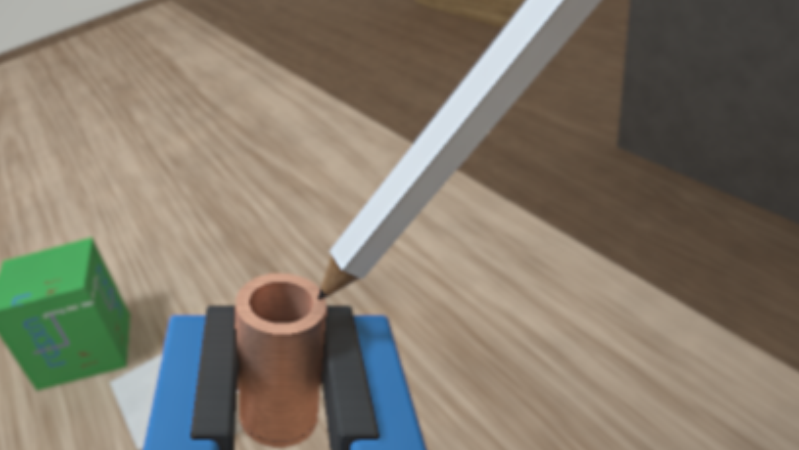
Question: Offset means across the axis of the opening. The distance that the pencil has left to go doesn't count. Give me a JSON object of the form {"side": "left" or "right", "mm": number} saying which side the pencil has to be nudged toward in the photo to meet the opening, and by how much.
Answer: {"side": "left", "mm": 7.0}
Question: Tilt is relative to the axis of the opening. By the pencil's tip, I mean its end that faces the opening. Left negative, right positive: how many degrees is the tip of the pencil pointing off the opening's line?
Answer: -29°
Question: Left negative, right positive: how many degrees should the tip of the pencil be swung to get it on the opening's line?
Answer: 29°
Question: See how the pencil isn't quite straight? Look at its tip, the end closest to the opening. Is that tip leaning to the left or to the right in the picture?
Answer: Left
